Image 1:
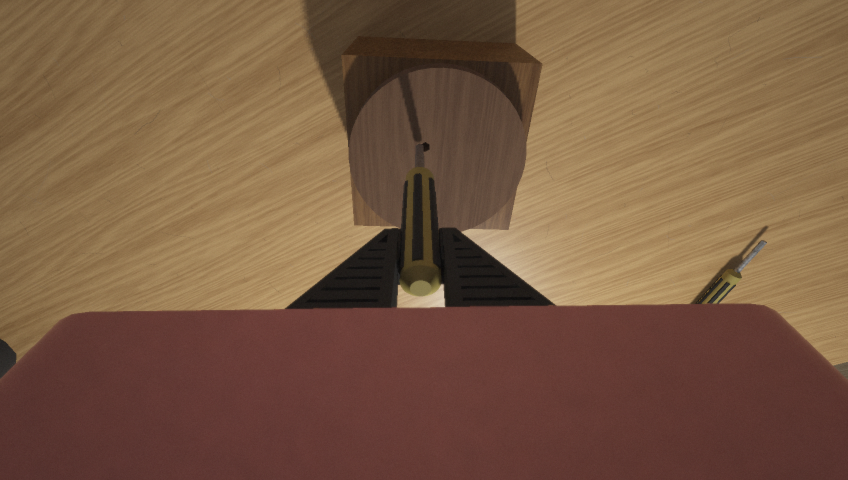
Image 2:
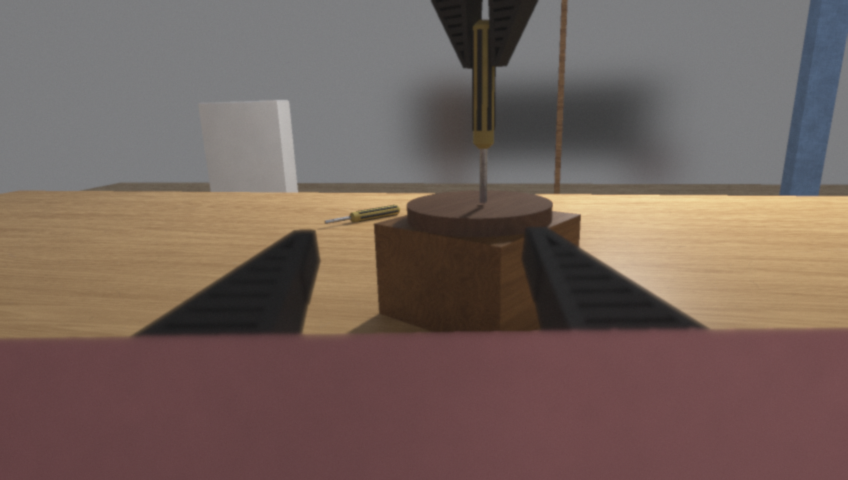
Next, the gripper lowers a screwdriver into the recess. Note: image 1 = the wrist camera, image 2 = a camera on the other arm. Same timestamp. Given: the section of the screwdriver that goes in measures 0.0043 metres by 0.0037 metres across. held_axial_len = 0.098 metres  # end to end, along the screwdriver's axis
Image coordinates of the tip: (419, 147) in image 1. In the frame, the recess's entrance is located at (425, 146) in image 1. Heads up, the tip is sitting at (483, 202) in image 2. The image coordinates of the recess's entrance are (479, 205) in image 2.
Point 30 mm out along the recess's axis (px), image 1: (426, 173)
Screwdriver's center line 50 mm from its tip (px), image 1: (419, 199)
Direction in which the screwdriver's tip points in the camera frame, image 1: [-0.01, -0.58, 0.81]
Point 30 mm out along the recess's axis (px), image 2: (479, 154)
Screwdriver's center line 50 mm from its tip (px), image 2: (483, 114)
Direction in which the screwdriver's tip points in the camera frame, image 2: [0.03, 0.96, 0.26]
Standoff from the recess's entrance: 2.1 mm
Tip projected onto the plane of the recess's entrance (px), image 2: (483, 206)
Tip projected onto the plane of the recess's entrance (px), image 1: (419, 145)

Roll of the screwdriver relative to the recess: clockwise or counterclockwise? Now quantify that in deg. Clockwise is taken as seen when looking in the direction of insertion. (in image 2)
Unclear from this view: somewhere between 5° clockwise and 23° counterclockwise. I'd look again from closer, or from another side.

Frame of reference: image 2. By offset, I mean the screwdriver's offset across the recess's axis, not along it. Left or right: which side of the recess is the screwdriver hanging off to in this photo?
right

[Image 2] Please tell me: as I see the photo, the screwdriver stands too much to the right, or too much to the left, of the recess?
Too much to the right

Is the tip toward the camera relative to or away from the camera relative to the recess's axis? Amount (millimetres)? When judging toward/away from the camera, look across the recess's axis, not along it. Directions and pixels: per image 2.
Toward, 1.9 mm

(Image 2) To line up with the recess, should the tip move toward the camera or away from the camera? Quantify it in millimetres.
Away, 1.9 mm
